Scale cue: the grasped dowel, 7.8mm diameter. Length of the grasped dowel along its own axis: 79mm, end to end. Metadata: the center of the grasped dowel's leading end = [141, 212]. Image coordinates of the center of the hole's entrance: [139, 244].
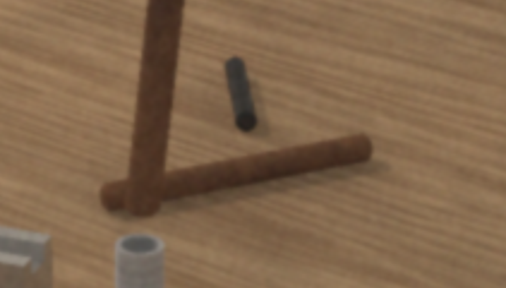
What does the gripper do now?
Tilt the grasped dowel's back end 6° left and 3° towards the camera, pivoting on its tip. Shift the grasped dowel 0.8 mm towards the camera. Then guide it straight in.
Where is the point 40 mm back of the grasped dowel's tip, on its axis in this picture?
[161, 39]
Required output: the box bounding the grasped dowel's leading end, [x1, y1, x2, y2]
[129, 207, 154, 217]
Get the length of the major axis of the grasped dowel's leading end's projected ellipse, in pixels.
25 px
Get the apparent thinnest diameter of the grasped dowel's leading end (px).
10 px
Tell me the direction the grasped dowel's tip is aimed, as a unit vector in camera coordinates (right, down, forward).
[-0.09, 0.94, 0.34]
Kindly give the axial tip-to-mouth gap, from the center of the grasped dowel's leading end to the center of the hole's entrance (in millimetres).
7.4 mm
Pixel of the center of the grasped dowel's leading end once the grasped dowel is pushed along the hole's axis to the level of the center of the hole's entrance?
[141, 242]
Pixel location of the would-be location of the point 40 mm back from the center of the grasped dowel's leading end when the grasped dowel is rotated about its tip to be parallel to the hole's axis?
[141, 41]
